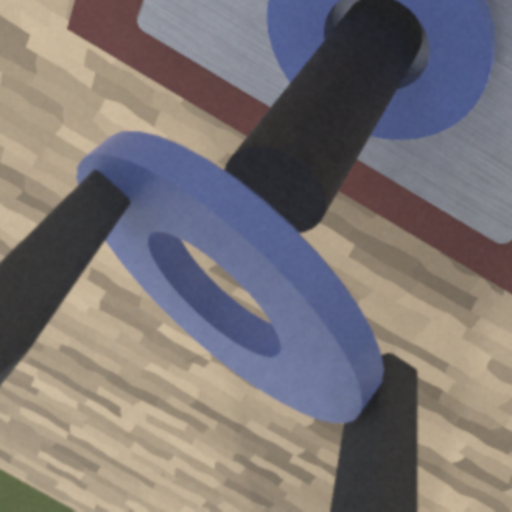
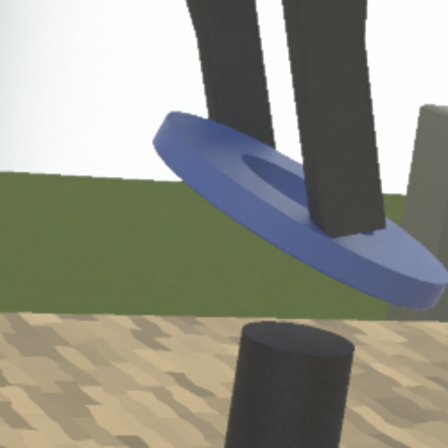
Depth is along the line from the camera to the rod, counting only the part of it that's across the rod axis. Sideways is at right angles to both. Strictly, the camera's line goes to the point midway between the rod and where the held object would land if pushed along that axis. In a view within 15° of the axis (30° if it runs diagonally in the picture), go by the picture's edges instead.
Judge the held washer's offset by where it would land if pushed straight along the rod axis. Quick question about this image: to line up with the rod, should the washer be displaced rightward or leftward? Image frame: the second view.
It should be displaced rightward.

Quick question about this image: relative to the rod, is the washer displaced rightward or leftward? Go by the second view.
It's displaced leftward.

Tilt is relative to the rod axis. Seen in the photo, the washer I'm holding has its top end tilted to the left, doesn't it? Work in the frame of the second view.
No
